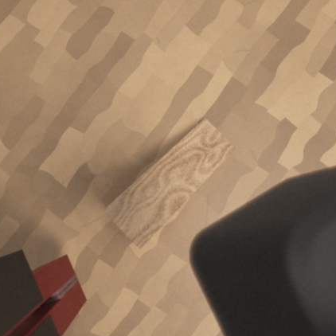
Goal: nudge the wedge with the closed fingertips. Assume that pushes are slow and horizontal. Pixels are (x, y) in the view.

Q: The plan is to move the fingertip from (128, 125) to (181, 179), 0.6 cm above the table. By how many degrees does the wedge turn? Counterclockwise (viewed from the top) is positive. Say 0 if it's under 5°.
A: -43
